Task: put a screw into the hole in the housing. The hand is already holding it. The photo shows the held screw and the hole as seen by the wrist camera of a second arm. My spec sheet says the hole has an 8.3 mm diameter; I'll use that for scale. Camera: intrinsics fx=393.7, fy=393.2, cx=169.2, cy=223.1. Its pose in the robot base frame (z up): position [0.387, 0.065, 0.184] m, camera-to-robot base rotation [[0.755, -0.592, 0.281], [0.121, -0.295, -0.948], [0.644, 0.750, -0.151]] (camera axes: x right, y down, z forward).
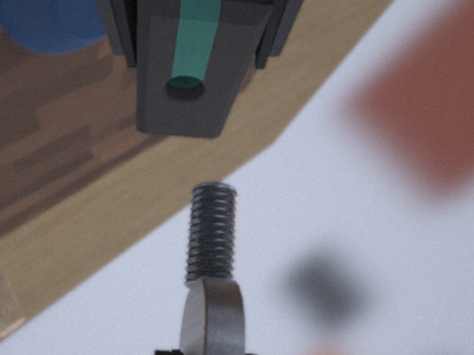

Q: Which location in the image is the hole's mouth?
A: (184, 90)

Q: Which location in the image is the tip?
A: (214, 191)

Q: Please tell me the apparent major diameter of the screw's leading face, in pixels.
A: 46 px

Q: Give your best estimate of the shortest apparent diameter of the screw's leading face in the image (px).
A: 19 px

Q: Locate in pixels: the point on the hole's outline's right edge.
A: (204, 90)

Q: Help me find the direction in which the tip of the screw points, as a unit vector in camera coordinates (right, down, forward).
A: [0.10, -0.93, 0.34]

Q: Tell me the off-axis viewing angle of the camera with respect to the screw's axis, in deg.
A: 65 degrees

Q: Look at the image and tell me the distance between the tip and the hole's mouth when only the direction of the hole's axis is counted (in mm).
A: 25.4 mm

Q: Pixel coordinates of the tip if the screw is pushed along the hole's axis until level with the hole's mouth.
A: (215, 66)

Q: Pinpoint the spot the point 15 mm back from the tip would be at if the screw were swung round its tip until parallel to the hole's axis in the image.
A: (214, 279)

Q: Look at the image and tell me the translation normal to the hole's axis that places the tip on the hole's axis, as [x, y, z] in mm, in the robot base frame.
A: [-3.3, -8.2, -3.1]

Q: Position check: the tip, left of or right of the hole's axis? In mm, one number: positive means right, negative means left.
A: 5.9

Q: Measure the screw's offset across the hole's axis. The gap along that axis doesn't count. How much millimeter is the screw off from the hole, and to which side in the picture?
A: 5.9 mm to the right

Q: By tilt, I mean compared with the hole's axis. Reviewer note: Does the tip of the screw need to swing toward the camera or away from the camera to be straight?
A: The tip needs to swing 3° toward the camera.

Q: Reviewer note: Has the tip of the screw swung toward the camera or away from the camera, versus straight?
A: The tip has swung 3° away from the camera.

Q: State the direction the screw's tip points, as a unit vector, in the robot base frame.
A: [0.72, -0.04, -0.69]

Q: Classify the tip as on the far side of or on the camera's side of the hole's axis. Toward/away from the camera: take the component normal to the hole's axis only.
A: camera's side

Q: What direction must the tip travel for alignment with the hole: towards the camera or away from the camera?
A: away

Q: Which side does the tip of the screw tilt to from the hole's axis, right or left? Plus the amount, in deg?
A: right, 3 degrees

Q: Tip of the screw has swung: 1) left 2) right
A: 2
